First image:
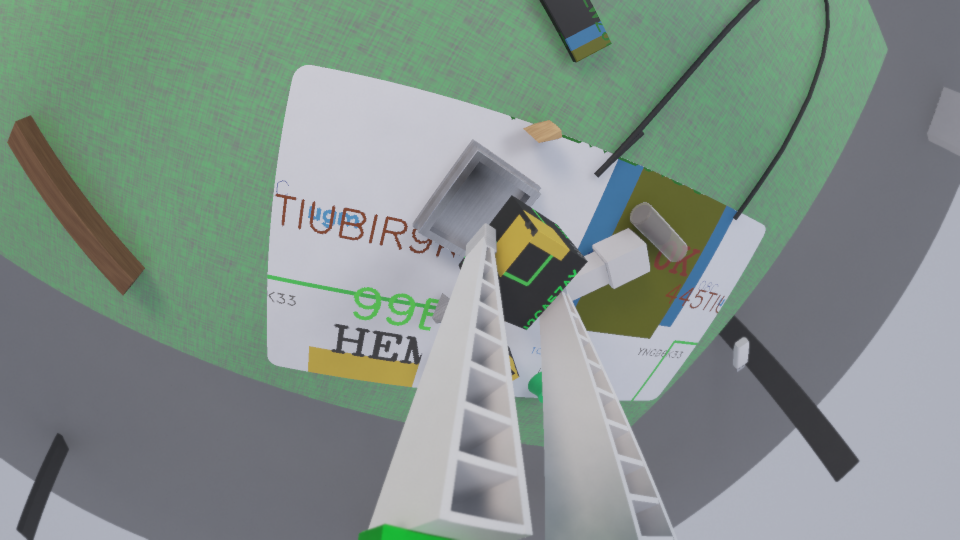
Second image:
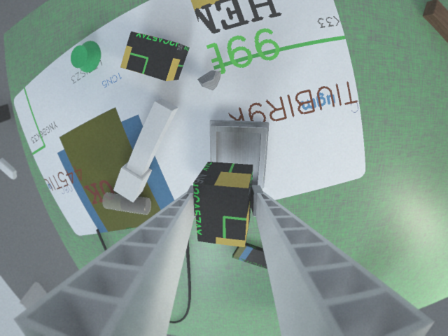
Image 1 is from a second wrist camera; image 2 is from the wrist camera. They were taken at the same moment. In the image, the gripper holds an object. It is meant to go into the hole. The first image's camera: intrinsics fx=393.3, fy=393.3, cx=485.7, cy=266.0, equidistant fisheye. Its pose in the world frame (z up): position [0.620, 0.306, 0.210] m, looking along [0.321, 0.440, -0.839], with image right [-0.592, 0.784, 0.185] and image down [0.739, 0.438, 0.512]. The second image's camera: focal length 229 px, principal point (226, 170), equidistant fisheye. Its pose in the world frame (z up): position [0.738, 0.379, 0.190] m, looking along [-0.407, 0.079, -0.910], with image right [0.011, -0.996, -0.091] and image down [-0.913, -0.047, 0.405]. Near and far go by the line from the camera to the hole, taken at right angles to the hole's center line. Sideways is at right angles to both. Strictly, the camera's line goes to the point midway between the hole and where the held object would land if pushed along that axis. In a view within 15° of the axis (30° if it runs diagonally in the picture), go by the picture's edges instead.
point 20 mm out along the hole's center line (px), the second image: (236, 169)
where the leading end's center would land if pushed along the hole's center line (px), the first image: (490, 207)
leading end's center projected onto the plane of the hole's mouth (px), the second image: (234, 165)
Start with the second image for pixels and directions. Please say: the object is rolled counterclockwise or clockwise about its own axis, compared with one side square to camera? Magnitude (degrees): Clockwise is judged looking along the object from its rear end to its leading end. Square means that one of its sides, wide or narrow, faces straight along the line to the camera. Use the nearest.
counterclockwise, 16.6°
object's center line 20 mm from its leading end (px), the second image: (224, 206)
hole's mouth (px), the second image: (237, 159)
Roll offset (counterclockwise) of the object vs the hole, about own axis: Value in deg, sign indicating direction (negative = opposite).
0.6
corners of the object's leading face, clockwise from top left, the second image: (208, 161), (253, 164), (250, 217), (210, 213)
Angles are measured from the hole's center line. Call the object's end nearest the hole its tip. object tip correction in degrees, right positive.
-5.3
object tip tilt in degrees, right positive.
5.3
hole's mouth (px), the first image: (480, 213)
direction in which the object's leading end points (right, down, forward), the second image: [0.18, -0.39, 0.90]
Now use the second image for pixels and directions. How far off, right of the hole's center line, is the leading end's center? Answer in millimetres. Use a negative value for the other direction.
-2.4
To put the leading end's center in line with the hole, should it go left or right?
right
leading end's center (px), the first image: (508, 244)
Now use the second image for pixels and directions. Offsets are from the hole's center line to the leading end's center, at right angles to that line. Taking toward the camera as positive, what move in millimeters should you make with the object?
5.8 mm
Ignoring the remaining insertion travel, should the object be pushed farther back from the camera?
No.
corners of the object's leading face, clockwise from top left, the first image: (511, 194), (557, 224), (505, 287), (458, 264)
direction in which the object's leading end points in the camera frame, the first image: [-0.25, -0.55, 0.79]
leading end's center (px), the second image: (230, 190)
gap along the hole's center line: 43.2 mm
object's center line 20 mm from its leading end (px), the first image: (522, 268)
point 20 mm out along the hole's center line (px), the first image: (486, 228)
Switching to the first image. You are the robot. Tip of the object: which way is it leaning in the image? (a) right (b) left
b
